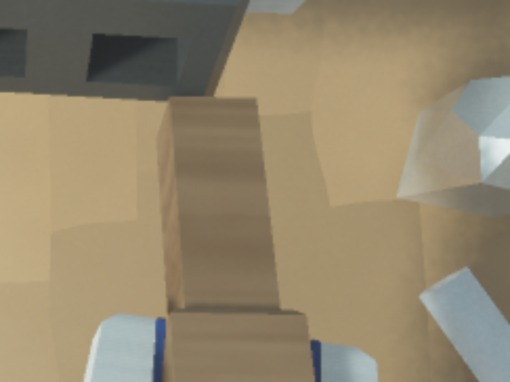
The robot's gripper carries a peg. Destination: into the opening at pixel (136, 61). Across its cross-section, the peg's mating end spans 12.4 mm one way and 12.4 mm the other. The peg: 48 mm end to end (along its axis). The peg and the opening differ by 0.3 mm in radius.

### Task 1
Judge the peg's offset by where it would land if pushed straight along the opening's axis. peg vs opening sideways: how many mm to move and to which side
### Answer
10 mm, left
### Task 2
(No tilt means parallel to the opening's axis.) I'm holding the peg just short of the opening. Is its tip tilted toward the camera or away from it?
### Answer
Away from the camera.
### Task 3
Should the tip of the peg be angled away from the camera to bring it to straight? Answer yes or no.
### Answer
no
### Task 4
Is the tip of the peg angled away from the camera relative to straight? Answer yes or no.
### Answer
yes
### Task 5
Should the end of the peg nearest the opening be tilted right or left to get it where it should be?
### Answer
right
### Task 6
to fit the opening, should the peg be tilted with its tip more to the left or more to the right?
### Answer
right
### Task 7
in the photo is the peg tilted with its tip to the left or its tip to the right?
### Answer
left
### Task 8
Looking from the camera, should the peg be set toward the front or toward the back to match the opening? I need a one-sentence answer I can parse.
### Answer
It should be set toward the front.
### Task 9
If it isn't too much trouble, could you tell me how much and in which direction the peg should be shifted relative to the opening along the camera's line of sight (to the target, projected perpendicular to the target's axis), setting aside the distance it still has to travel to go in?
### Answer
16 mm toward the camera
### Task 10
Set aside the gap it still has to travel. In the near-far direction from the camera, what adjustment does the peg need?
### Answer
Move it nearer the camera.
